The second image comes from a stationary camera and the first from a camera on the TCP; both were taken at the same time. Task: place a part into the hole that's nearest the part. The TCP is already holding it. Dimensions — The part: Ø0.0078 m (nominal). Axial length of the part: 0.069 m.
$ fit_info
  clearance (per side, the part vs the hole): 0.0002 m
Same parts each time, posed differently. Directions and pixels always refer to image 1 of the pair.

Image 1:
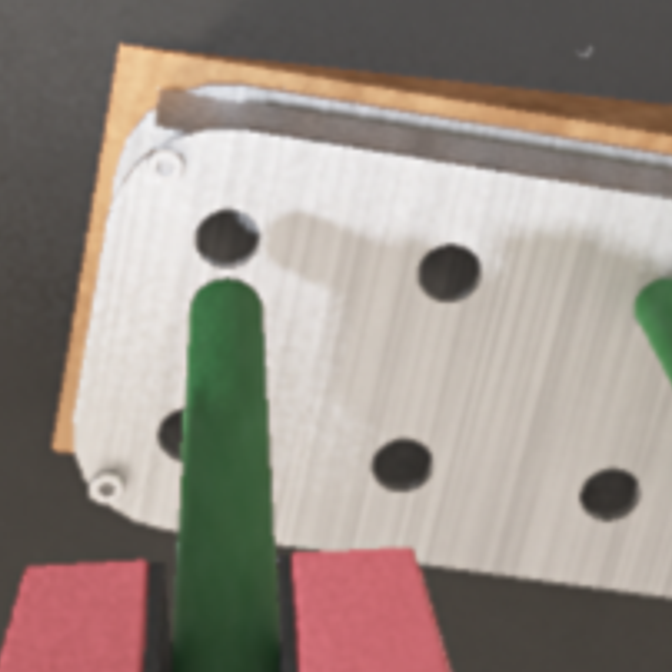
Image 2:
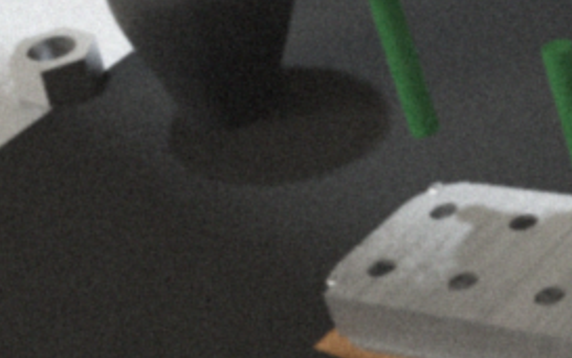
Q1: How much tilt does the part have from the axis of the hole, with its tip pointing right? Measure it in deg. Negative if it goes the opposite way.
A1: 0.0
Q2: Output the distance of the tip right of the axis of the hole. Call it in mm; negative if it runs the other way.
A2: 0
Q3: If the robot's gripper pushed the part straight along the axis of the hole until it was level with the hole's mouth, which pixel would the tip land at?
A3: (226, 212)
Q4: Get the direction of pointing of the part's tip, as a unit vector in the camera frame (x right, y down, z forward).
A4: [-0.04, -0.29, 0.96]
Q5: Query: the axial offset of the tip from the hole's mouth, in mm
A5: 23 mm

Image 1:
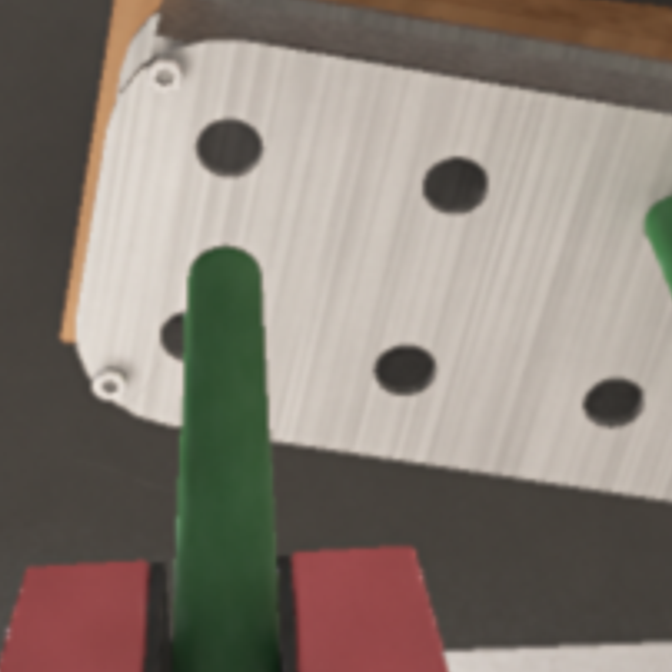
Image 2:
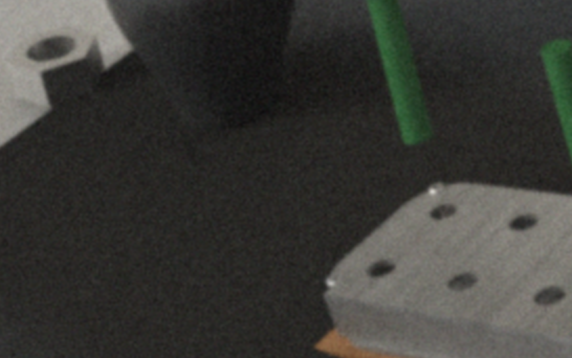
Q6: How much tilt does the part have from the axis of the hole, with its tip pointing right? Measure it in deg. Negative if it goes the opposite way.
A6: -2.2
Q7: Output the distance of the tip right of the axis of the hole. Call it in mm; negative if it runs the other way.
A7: 0
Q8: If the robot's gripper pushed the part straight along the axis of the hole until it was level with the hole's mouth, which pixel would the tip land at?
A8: (232, 158)
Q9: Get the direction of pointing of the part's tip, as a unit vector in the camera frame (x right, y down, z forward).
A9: [-0.04, -0.36, 0.93]
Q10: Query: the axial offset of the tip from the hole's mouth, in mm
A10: 24 mm

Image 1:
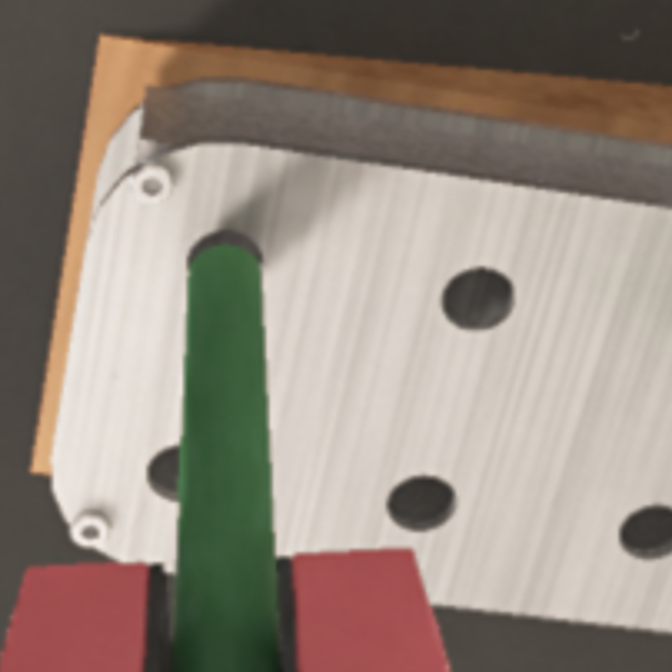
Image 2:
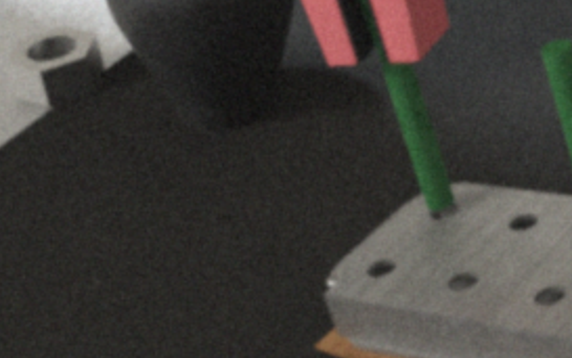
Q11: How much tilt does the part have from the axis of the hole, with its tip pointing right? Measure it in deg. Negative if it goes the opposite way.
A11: 0.0
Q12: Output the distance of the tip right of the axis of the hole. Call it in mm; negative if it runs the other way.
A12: 0
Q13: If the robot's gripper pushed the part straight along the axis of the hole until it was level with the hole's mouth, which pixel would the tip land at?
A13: (224, 263)
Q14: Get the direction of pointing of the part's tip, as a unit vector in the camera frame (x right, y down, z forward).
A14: [-0.04, -0.36, 0.93]
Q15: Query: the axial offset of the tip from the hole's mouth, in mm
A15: 3 mm

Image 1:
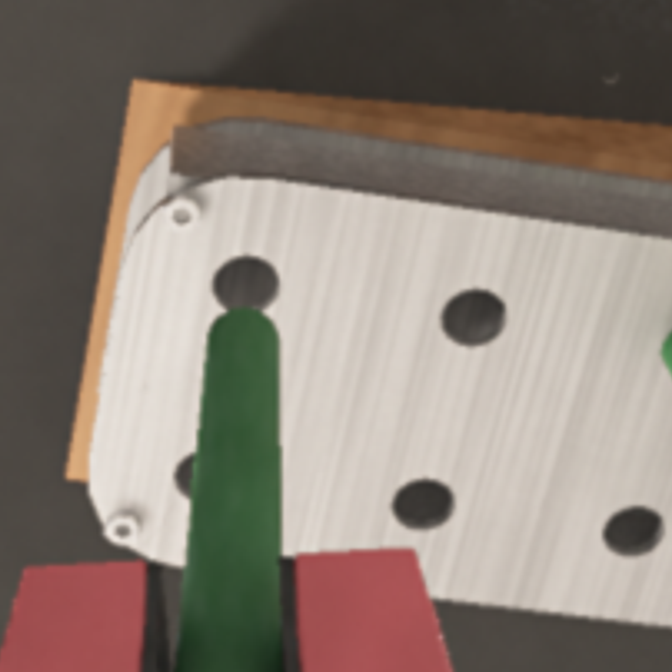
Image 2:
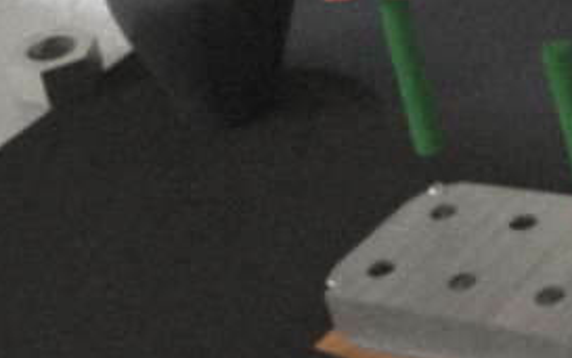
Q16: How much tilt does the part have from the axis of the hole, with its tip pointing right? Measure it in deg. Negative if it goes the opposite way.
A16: 1.7
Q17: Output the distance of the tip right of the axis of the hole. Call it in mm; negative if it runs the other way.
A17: 0
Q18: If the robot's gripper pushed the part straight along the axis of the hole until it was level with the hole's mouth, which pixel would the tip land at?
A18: (241, 256)
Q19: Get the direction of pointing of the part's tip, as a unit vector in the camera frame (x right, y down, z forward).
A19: [-0.01, -0.22, 0.98]
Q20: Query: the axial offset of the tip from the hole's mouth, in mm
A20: 17 mm

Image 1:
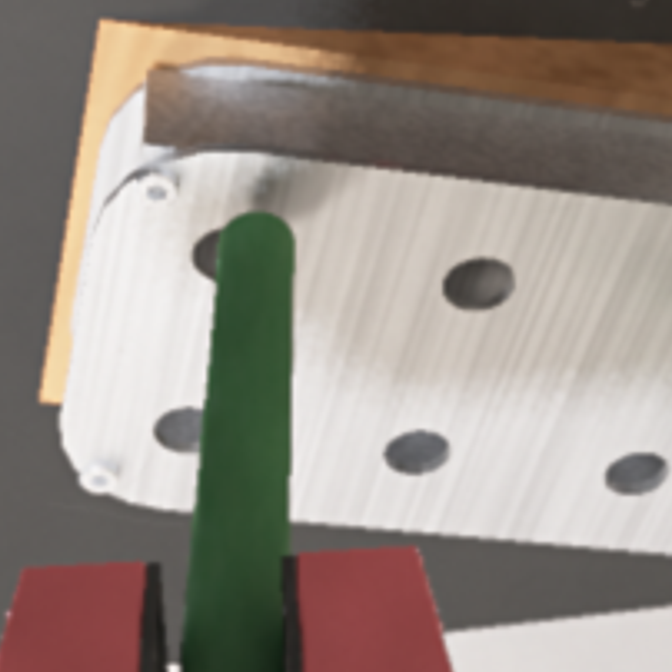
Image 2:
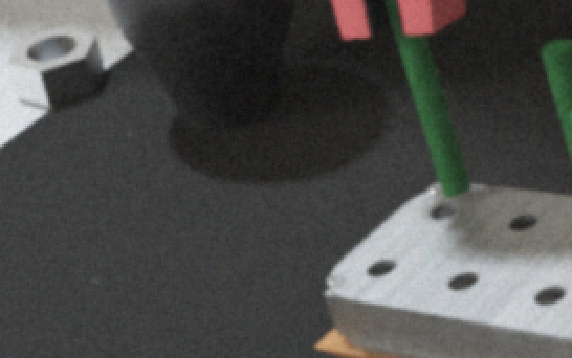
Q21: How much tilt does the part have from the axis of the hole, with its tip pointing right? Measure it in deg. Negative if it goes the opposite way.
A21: 3.5
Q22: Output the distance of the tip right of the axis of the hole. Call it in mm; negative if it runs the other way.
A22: 3
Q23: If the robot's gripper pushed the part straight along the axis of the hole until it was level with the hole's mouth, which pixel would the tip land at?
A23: (256, 219)
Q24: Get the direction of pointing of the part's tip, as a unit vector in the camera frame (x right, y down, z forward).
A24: [0.01, -0.44, 0.90]
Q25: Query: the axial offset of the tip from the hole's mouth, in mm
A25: 3 mm
